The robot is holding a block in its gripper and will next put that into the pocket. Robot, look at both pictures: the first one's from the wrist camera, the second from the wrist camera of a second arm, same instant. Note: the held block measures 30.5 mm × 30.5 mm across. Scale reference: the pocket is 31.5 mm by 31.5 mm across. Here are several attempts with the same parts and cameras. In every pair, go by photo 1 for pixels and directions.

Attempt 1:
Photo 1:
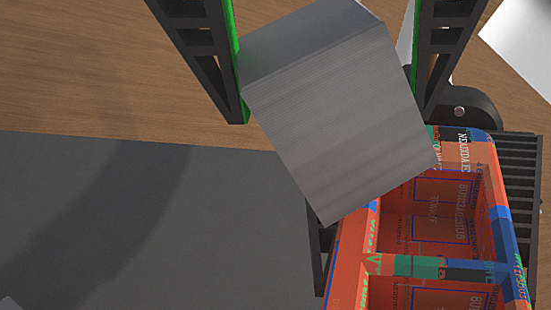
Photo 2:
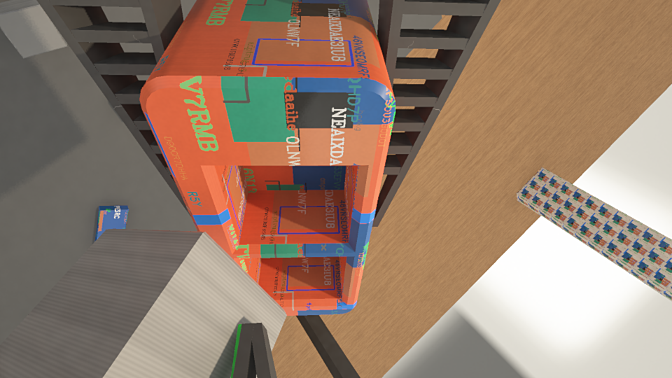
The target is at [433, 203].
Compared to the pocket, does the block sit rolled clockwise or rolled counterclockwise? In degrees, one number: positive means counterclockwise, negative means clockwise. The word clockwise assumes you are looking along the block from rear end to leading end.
26
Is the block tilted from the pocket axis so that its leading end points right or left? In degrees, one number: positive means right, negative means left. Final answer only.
21
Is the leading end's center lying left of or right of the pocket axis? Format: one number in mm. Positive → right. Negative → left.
-19.1
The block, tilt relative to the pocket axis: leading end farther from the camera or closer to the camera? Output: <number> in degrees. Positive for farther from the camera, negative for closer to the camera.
2
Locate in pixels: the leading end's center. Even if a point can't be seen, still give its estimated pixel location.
[364, 161]
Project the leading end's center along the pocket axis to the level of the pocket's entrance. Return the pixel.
[364, 200]
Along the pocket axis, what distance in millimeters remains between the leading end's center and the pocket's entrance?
14.3 mm

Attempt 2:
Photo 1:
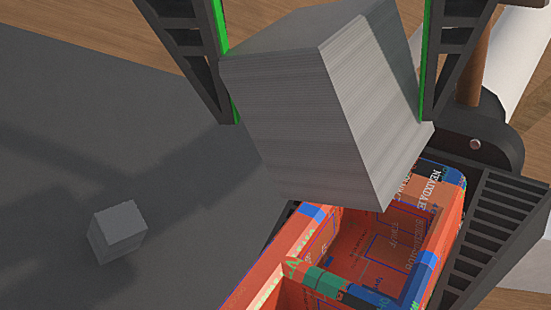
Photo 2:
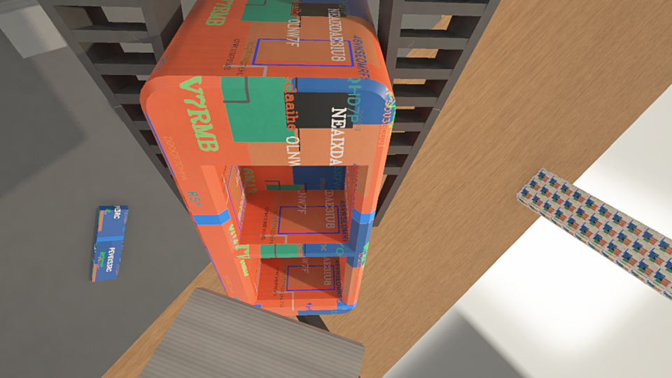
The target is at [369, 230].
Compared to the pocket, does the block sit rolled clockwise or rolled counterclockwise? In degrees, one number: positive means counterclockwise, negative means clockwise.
-2
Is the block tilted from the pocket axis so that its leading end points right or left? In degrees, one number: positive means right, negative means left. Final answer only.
18
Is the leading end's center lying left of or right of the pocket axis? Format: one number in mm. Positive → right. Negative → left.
-1.9
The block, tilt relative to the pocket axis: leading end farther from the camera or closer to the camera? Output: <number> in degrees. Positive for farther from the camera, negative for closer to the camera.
-9
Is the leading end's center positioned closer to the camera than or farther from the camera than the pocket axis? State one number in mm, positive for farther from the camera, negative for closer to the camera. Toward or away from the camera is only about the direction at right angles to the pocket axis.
-2.6
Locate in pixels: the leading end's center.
[361, 165]
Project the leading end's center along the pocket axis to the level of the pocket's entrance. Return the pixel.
[363, 237]
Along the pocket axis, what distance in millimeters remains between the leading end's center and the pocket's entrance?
29.2 mm

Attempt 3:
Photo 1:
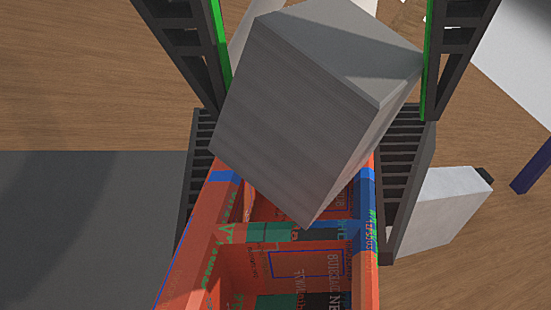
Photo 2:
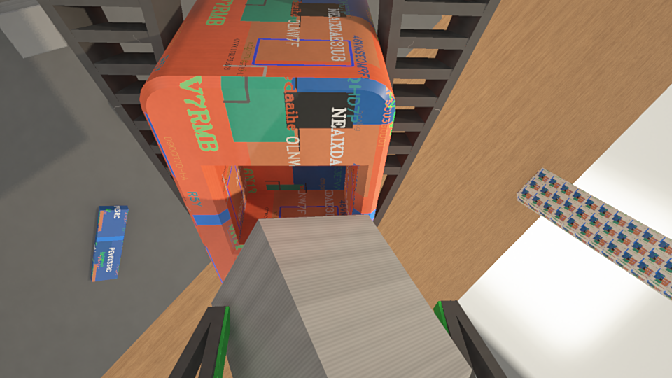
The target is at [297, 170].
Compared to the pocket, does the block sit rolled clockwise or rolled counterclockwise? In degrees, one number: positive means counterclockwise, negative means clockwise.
-29
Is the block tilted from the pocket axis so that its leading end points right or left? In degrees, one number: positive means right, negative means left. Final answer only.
-23
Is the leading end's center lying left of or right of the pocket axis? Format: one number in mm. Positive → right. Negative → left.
-0.8
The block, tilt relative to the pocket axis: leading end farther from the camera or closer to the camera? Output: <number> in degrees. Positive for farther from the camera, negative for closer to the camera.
9
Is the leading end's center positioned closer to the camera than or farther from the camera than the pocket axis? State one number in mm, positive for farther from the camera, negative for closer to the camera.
-4.3
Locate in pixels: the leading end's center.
[293, 158]
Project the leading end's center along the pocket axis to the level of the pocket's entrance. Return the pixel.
[295, 182]
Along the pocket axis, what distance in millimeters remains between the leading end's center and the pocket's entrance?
8.6 mm

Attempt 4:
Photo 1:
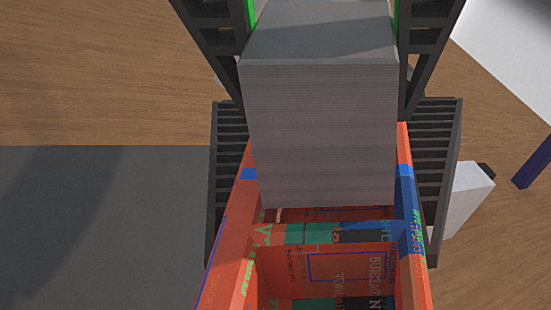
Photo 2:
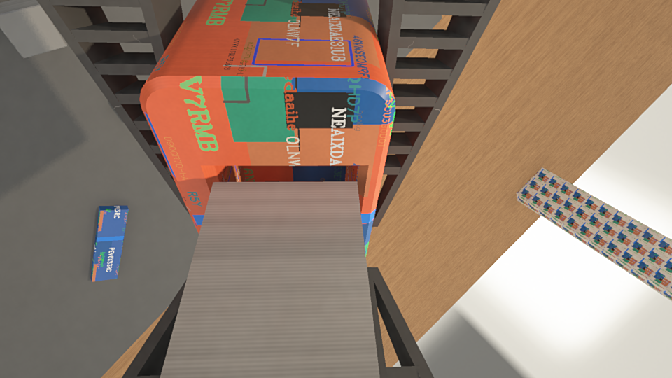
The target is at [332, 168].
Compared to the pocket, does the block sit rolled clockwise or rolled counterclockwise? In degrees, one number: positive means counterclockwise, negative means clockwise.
0
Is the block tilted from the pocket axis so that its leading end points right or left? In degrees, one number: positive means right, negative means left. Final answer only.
0
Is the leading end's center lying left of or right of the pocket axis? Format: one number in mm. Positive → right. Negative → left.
0.0
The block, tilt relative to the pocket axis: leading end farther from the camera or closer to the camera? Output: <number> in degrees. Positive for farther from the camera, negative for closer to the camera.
0
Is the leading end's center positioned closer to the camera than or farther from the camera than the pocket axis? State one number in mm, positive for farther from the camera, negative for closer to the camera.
0.0
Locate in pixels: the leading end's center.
[332, 163]
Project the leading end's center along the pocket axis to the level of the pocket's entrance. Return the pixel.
[332, 168]
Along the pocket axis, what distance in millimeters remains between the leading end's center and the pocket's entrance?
1.7 mm

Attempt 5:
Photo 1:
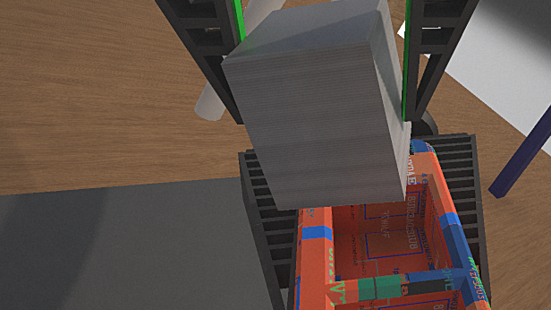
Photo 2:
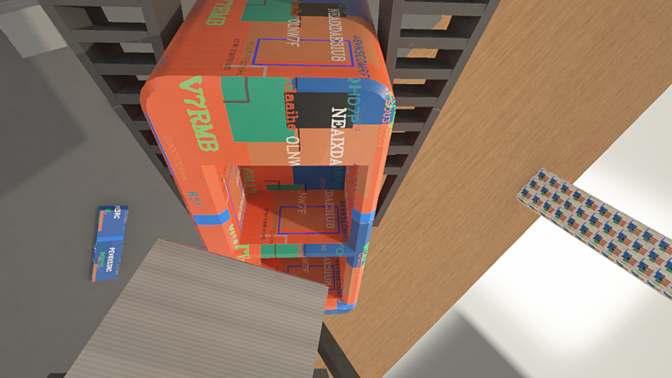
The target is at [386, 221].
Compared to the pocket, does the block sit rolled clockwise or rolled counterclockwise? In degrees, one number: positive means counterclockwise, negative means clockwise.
-13
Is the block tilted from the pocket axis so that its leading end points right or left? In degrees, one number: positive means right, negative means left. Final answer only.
11
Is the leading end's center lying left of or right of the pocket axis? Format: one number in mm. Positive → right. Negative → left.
-9.4
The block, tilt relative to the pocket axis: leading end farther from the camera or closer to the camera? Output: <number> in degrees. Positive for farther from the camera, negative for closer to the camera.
-4
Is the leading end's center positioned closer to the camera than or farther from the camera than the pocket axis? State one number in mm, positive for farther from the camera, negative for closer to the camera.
-0.5
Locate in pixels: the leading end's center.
[351, 165]
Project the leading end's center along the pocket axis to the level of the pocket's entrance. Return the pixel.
[353, 223]
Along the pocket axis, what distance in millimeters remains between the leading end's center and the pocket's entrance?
21.7 mm
